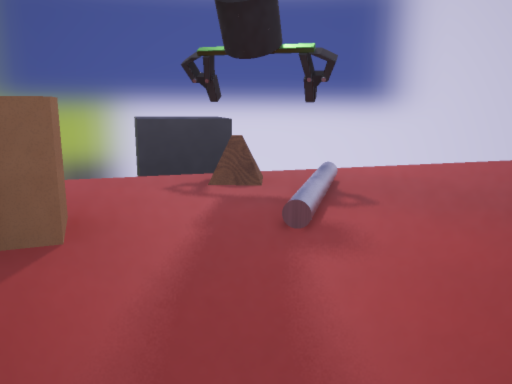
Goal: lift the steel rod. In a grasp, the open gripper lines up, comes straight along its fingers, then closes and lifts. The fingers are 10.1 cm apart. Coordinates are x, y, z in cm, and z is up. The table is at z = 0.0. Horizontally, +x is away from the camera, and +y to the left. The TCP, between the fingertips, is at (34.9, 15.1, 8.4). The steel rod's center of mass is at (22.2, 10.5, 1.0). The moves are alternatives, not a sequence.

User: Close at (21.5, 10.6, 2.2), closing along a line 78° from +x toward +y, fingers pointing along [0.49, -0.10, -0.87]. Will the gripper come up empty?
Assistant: Yes.

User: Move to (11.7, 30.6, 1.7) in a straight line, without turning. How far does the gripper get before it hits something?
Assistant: About 19.3 cm

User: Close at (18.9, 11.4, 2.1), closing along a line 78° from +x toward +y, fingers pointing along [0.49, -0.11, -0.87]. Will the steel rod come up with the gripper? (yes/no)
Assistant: no

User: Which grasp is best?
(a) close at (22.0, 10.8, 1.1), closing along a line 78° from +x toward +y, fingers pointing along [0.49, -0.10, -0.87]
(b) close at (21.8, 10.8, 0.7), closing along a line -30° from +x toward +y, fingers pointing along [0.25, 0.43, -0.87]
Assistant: (a)

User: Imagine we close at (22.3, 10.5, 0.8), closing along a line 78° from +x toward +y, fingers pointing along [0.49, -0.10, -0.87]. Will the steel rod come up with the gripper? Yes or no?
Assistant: Yes

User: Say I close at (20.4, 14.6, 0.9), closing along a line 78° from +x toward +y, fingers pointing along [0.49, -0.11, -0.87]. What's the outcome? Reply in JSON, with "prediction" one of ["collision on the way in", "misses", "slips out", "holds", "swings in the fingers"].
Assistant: {"prediction": "swings in the fingers"}

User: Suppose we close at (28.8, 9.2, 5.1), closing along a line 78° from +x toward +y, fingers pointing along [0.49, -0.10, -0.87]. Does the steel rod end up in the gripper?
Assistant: No.

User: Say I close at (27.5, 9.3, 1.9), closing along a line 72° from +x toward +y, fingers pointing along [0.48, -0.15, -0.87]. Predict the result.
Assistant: It slips out of the fingers as they lift.
